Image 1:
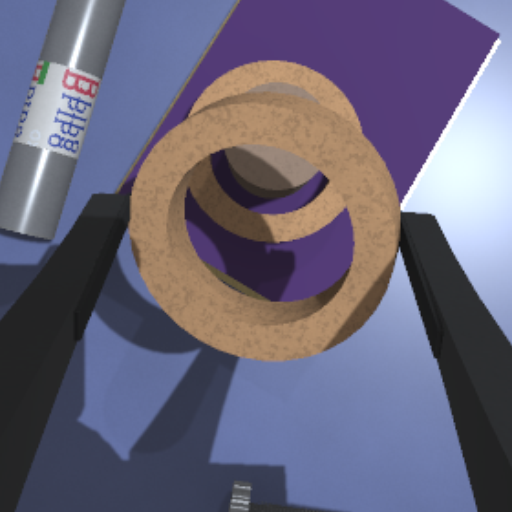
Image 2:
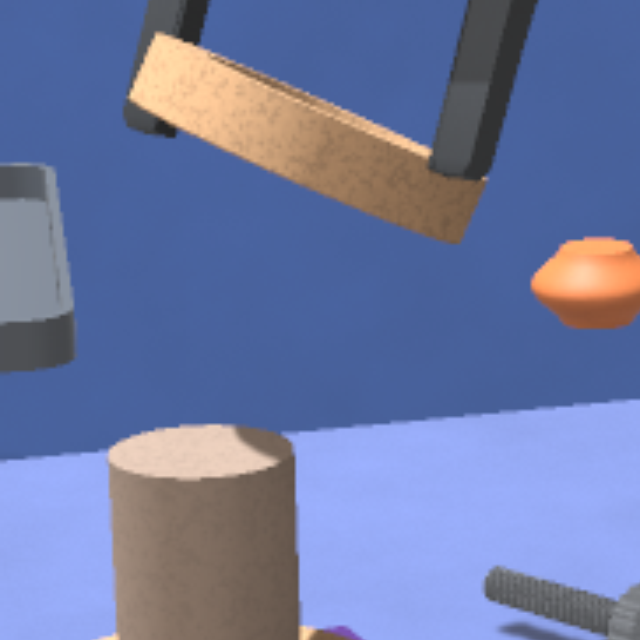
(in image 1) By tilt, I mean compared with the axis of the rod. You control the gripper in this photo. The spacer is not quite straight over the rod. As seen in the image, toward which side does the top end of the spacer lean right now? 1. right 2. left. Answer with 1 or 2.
2
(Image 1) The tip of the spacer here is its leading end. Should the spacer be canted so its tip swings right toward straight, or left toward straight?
Left
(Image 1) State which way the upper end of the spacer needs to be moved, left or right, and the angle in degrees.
Right, 15 degrees
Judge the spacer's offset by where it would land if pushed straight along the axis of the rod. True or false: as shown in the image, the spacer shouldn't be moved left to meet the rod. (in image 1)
True
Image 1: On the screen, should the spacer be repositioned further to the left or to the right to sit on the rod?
It should be repositioned further to the right.
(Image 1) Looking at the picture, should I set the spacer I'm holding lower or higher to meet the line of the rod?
higher
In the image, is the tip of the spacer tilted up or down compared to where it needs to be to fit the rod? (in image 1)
up
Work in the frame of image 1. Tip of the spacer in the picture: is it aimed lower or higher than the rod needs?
higher
